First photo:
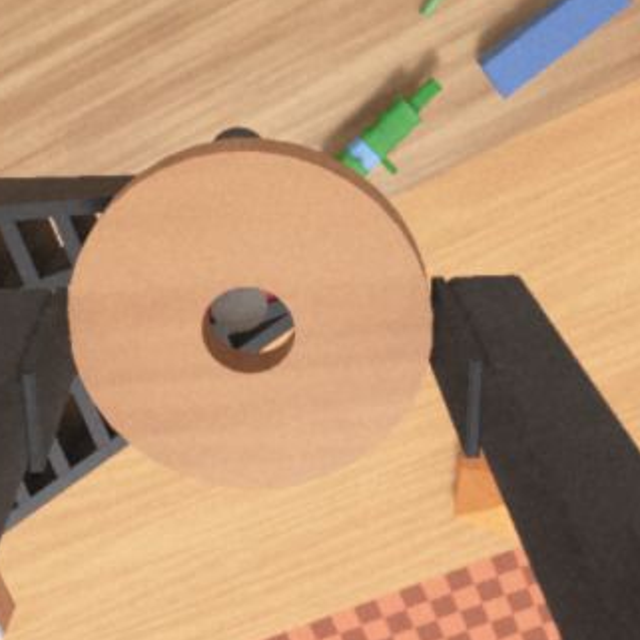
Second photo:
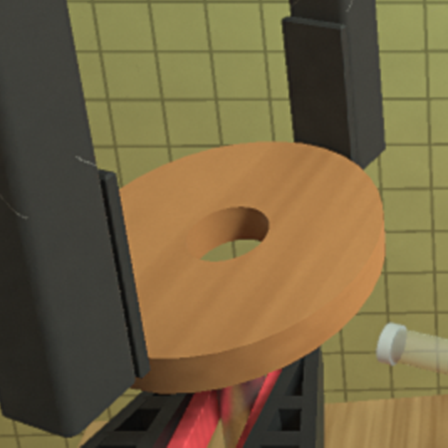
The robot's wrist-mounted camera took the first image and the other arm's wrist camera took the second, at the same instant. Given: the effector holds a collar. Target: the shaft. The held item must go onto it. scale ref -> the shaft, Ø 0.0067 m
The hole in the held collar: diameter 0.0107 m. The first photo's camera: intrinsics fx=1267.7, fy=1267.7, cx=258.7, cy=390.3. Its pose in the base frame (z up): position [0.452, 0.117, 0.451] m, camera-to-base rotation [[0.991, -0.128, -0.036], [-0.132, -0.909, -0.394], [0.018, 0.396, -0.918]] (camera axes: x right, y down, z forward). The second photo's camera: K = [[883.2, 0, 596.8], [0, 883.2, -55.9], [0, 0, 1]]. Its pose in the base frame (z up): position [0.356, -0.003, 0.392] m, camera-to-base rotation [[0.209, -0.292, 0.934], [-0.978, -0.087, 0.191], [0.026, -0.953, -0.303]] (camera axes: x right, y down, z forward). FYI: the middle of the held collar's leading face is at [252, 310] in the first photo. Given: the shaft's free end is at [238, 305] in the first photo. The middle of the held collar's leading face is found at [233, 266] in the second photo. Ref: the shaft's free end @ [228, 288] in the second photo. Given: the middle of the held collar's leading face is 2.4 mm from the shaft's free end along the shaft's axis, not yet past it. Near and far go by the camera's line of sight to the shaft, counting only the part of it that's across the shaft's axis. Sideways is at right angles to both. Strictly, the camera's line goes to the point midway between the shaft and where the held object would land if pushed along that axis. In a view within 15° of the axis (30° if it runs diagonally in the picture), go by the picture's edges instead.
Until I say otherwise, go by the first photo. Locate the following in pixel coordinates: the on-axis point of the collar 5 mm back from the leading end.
[248, 327]
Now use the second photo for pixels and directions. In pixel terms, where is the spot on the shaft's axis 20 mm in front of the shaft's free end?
[211, 161]
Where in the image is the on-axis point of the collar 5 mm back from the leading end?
[229, 238]
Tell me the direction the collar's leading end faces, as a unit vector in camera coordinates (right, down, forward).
[-0.03, 0.92, 0.40]
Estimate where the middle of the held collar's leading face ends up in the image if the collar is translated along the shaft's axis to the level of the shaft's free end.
[235, 281]
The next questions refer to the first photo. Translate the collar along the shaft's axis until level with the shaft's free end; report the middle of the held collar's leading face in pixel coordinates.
[252, 304]
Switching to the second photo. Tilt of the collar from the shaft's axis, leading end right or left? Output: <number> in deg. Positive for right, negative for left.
1
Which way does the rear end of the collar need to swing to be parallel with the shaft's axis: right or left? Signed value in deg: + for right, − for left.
1
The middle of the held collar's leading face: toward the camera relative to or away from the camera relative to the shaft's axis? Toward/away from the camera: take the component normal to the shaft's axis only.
away
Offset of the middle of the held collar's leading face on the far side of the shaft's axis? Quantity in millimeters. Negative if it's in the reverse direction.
1
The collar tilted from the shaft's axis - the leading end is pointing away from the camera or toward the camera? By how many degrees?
away, 6°
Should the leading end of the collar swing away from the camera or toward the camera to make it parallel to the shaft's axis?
toward
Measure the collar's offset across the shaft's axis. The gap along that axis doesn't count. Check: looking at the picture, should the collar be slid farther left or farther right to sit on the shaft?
Farther left
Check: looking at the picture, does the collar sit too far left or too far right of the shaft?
Too far right
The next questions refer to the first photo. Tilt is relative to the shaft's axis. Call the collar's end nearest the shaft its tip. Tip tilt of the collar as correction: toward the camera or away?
As correction, the tip should be tilted 3° away from the camera.
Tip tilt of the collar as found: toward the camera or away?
As found, the tip is tilted 3° toward the camera.
